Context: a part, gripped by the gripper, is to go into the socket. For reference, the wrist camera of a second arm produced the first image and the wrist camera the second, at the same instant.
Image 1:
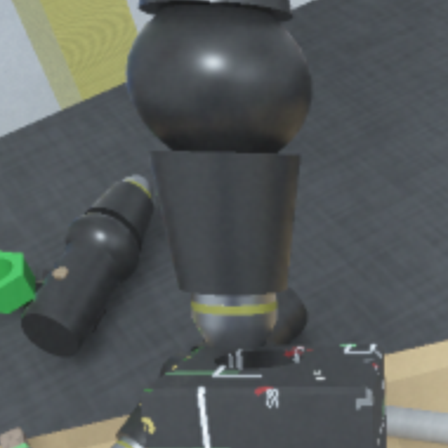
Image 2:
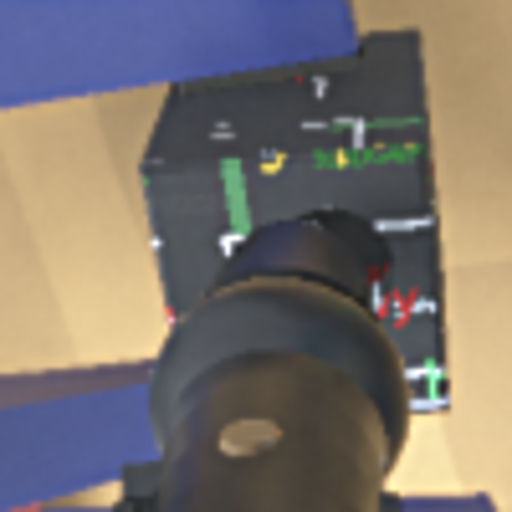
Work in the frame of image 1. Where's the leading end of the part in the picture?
(236, 344)
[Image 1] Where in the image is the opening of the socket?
(258, 359)
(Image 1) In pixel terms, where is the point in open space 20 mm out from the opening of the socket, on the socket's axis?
(246, 223)
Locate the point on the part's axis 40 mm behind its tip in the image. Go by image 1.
(218, 41)
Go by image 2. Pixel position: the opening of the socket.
(332, 268)
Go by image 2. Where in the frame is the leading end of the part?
(297, 260)
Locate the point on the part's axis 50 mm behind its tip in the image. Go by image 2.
(272, 486)
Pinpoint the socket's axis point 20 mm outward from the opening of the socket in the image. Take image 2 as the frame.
(326, 338)
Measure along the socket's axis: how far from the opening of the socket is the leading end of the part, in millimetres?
3 mm
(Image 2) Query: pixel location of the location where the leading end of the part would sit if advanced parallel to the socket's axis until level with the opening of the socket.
(298, 250)
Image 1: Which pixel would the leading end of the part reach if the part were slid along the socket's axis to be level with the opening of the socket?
(238, 364)
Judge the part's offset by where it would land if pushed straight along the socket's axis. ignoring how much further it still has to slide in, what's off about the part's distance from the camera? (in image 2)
it's too close
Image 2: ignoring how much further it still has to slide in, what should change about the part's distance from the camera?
make it farther
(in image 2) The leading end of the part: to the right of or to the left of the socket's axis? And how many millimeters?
Left, 4 mm
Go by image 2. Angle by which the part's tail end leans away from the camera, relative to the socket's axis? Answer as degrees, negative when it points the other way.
2
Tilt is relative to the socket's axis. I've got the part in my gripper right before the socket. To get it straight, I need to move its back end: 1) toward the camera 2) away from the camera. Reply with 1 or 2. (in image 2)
1
